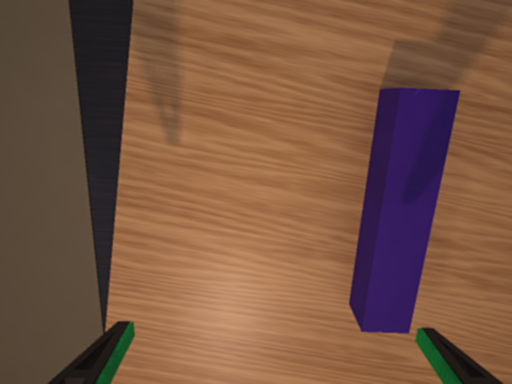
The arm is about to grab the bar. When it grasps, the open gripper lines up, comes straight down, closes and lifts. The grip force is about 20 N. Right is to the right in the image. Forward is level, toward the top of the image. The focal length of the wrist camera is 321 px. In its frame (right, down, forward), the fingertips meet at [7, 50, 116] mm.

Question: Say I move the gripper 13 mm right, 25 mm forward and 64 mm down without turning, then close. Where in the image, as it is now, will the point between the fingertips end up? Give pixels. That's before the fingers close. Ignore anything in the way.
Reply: [293, 207]

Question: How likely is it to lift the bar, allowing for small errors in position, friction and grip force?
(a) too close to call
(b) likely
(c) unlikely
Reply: c

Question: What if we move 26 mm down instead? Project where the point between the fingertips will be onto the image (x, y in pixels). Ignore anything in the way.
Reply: [272, 289]

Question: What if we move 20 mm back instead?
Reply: [275, 376]

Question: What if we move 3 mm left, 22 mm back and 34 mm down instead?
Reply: [265, 321]

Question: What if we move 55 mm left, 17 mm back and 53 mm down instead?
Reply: [165, 289]
